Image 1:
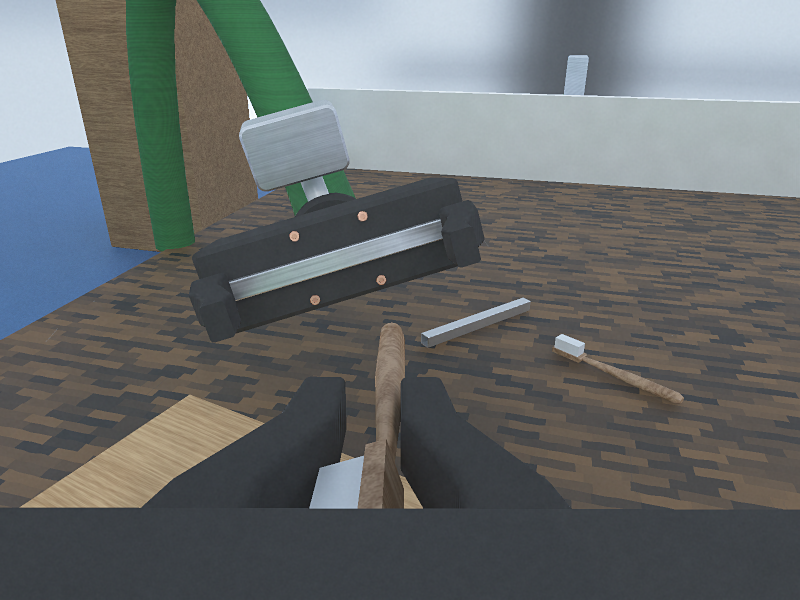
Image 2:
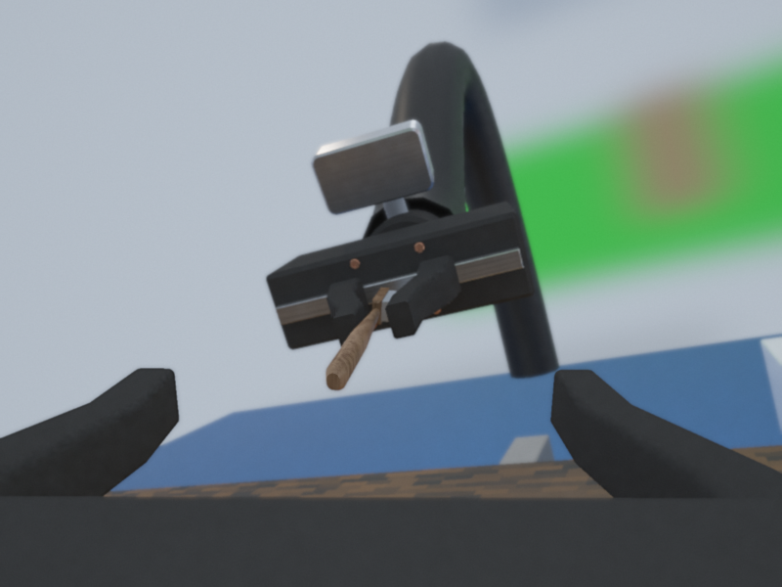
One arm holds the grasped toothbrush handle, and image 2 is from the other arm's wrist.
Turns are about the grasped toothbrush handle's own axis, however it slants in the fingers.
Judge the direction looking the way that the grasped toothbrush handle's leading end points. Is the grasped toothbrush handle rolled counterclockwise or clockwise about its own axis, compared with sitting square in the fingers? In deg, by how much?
counterclockwise, 18°
